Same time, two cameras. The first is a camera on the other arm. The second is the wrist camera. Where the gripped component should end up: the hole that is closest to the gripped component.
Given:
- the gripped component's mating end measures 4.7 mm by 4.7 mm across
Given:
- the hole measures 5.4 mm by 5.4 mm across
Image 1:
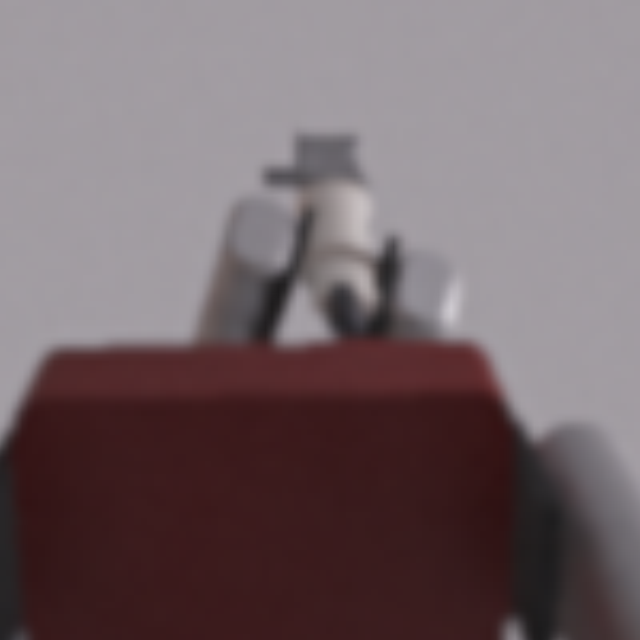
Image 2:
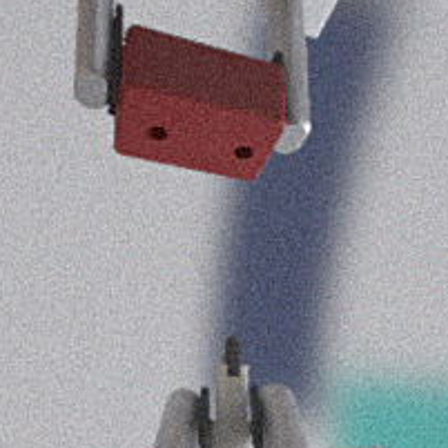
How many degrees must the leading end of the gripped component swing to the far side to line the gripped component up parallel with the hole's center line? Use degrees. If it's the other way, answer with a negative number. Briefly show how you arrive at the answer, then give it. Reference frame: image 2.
If it were straight, the gripped component would be seen about 70° from end-on
It's seen about 75° from end-on
Its back end leans 75 - 70 = 5° to the far side, so its leading end points to the near side
Final answer: 5
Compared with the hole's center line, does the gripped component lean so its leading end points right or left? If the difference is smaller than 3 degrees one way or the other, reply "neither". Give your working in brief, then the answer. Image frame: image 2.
Leading end at (233, 337)
20 mm back along its center line: (231, 416)
If it were straight, that would be at (234, 415)
The difference has a component of 2.8 px left
At about 4.1 px/mm, that's 2.8 / 4.1 = 0.7 mm
Its back end leans asin(0.7 / 20) = 2° that way, so its leading end points right
Final answer: neither
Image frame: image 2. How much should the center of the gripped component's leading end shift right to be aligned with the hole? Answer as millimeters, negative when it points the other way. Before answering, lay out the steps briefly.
Leading end at (233, 337), hole at (243, 152)
Gap along the axis ≈ 53.2 mm
Pushed straight in, it lands at (230, 149)
Its miss has a component of 13.0 px left
Scale that way ≈ 3.71 px/mm
Offset = 13.0 / 3.71 = 3.5 mm
Final answer: 3.5
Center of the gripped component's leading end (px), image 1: (345, 326)
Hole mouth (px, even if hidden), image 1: (408, 469)
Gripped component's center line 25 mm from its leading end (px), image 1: (337, 261)
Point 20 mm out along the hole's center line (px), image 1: (394, 404)
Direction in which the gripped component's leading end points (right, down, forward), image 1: [0.03, 0.45, -0.89]
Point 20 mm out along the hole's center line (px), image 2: (244, 219)
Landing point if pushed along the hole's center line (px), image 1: (366, 472)
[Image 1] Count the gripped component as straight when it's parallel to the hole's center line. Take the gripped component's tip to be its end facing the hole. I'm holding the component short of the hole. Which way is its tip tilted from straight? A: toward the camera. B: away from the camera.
B
